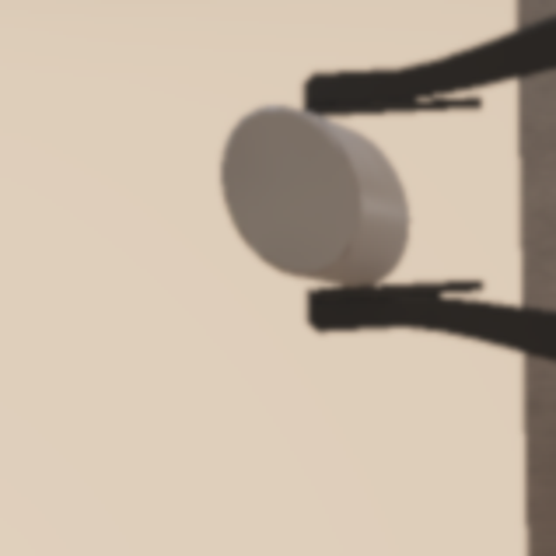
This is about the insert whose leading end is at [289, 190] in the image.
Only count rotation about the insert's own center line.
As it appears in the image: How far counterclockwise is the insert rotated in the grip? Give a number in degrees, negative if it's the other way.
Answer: 28
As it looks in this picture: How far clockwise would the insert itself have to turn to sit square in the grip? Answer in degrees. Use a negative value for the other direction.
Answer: 28
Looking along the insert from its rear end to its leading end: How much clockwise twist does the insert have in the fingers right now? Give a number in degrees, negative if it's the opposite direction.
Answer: 28
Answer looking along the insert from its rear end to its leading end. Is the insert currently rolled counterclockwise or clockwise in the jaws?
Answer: Clockwise
